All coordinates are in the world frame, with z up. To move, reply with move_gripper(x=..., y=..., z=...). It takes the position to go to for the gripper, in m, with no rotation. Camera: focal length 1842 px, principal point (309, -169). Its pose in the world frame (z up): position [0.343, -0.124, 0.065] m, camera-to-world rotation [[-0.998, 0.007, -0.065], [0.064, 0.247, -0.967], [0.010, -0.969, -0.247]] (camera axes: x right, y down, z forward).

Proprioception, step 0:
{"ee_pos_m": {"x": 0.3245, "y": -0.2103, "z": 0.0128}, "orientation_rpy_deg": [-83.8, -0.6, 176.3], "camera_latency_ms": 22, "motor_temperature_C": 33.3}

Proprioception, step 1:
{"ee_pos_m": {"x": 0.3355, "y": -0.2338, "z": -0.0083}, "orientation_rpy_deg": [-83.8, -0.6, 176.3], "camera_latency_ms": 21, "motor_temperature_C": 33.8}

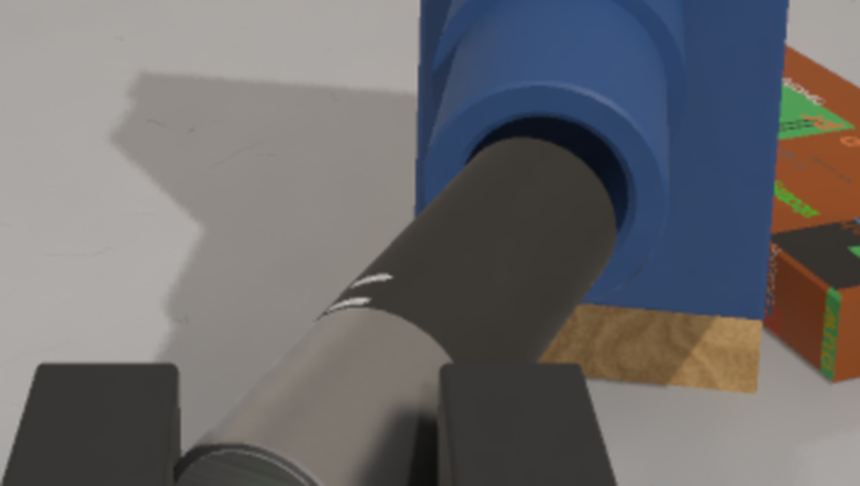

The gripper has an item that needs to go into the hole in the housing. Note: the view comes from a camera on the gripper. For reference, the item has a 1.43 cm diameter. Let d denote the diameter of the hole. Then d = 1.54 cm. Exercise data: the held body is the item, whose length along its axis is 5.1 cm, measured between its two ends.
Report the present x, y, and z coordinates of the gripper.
{"x": 0.3355, "y": -0.2338, "z": -0.0083}

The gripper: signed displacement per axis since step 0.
{"x": 0.0110, "y": -0.0235, "z": -0.0211}

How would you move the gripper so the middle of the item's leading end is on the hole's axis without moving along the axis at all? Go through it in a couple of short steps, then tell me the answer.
Now at {"x": 0.3355, "y": -0.2338, "z": -0.0083}
Move by {"x": -0.0001, "y": 0.0000, "z": -0.0033}
x: 0.3355 - 0.0001 = 0.3354
y: -0.2338 + 0.0000 = -0.2338
z: -0.0083 - 0.0033 = -0.0116
Answer: move_gripper(x=0.3354, y=-0.2338, z=-0.0116)

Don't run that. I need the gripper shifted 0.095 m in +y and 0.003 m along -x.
move_gripper(x=0.3325, y=-0.1388, z=-0.0083)
